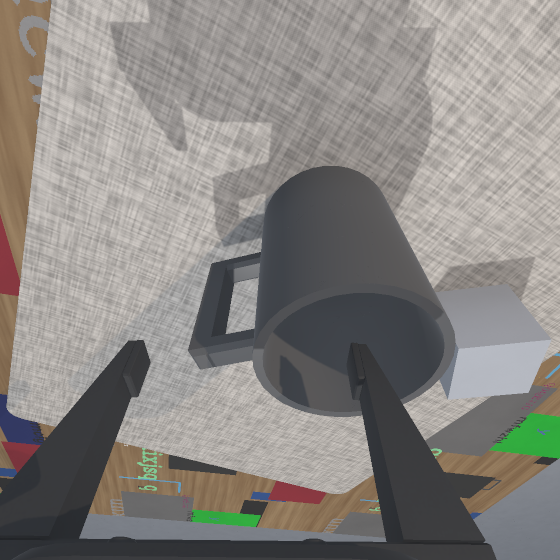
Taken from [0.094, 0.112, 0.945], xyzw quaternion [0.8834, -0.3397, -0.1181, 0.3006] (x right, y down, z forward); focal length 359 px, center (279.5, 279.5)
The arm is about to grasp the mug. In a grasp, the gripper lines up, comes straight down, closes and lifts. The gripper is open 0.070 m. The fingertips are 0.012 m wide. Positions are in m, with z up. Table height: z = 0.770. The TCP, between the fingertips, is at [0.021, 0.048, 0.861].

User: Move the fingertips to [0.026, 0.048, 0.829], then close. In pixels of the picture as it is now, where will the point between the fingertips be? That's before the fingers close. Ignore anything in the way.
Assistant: [263, 287]

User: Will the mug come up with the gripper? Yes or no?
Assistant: Yes
